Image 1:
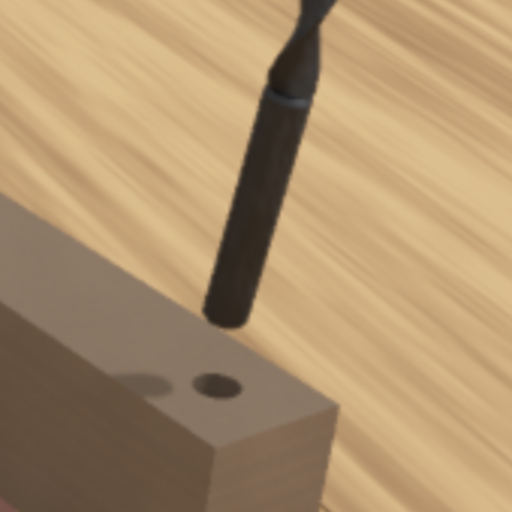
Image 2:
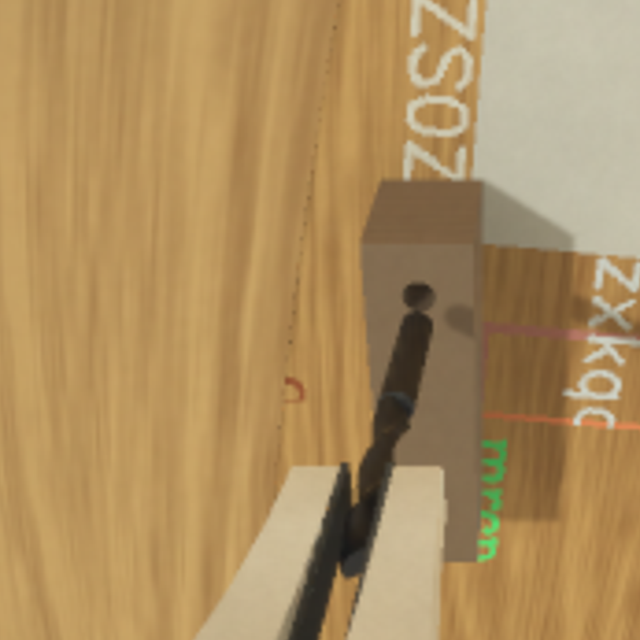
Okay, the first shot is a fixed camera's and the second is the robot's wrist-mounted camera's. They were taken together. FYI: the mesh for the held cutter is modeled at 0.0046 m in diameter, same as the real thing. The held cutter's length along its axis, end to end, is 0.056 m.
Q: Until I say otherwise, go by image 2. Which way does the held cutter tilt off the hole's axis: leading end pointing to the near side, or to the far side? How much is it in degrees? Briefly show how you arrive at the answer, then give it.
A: If it were straight, the held cutter would be seen about 33° from end-on
It's seen about 25° from end-on
Its rear end leans 33 - 25 = 8° to the near side, so its leading end points to the far side
Final answer: far side, 8°

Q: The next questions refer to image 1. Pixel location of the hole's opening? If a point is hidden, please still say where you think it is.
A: x=216, y=386

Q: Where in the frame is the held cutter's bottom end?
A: x=224, y=318

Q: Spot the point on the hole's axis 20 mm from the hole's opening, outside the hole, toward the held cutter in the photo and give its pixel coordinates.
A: x=246, y=201

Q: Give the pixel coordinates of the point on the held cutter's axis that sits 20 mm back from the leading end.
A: x=275, y=138

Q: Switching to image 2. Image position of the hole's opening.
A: x=419, y=297

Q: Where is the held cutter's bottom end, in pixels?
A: x=417, y=324

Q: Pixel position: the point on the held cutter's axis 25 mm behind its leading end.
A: x=395, y=410

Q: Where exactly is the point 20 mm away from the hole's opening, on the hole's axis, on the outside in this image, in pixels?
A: x=404, y=374

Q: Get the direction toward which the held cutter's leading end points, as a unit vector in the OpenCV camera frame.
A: [0.00, -0.48, 0.88]

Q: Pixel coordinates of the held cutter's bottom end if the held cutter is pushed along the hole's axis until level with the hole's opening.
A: x=422, y=297

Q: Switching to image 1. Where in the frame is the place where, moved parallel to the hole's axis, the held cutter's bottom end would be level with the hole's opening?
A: x=213, y=387

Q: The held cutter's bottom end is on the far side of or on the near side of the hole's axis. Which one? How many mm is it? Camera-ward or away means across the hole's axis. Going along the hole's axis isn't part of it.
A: near side, 0.4 mm

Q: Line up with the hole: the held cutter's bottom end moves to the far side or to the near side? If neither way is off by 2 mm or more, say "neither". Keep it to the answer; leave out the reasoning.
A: neither
